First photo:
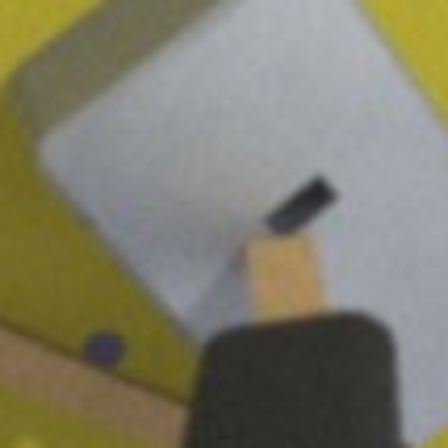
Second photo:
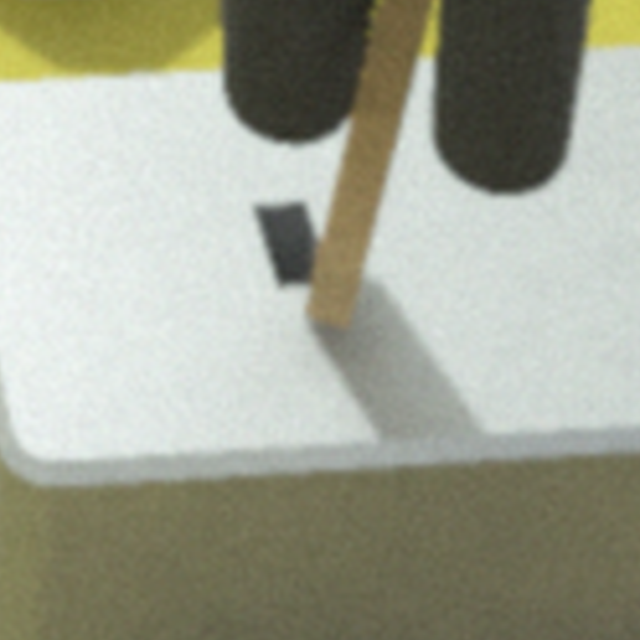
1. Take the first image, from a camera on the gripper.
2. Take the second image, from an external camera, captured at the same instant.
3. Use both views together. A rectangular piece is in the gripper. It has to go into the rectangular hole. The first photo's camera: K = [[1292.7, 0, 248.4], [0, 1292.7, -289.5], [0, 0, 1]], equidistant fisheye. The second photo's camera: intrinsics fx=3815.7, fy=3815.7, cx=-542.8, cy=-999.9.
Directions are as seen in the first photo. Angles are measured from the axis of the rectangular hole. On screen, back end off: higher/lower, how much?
Lower, 8°

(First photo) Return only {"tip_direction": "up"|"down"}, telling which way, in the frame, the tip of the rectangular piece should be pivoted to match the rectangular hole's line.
{"tip_direction": "down"}

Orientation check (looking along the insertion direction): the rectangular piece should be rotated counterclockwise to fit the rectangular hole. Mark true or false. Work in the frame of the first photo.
True

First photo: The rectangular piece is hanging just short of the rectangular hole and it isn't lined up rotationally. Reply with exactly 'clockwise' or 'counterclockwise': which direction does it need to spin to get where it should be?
counterclockwise

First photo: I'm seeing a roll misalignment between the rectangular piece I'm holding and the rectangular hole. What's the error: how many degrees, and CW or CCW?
24° CW

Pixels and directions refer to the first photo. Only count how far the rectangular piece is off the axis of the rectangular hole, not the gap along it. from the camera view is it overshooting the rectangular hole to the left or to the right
to the left

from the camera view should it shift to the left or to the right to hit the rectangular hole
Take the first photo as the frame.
to the right

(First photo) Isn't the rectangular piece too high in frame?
No

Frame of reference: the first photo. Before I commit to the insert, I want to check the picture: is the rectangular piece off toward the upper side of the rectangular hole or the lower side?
It's off toward the lower side in the picture.

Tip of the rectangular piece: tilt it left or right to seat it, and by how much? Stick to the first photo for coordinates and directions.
Left by 12°

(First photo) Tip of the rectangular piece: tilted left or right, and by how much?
Right by 12°
